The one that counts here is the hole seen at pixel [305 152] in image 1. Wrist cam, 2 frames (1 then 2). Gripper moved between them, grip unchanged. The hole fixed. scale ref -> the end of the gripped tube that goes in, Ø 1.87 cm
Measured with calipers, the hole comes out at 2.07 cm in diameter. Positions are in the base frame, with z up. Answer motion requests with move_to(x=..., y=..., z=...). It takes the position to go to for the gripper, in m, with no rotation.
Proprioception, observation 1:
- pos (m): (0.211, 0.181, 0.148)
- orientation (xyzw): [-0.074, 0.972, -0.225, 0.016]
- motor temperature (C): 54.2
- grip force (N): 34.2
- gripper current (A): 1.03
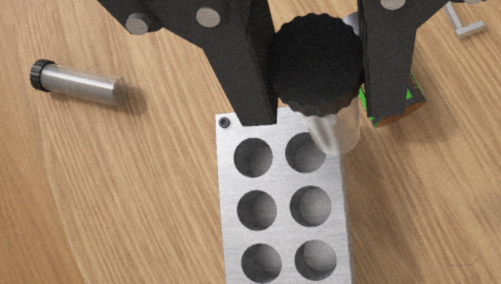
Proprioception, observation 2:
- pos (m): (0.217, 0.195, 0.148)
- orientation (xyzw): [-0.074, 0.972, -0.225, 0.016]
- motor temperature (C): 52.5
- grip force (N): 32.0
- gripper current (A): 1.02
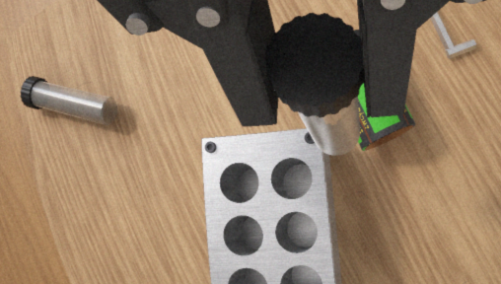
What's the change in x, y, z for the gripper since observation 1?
(0.006, 0.014, 0.000)
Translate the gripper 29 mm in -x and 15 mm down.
move_to(x=0.188, y=0.195, z=0.133)
